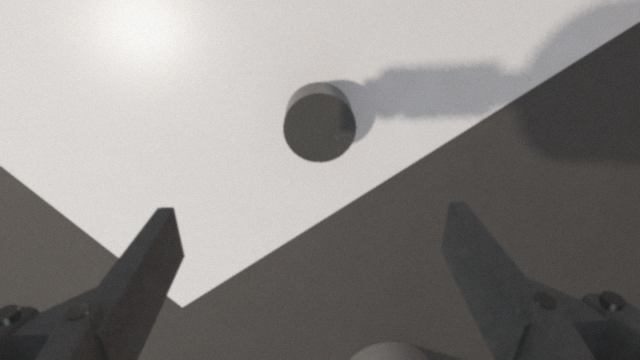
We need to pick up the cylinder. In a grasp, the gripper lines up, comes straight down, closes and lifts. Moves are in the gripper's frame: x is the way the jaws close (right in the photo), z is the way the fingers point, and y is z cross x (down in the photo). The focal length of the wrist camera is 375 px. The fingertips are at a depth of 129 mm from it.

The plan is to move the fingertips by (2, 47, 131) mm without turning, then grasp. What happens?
The fingers miss it, and close on air.

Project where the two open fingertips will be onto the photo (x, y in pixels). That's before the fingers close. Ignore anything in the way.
(251, 177) and (379, 175)

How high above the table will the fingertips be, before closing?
15 mm

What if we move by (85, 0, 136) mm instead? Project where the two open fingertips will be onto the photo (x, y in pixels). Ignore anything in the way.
(370, 109) and (505, 107)
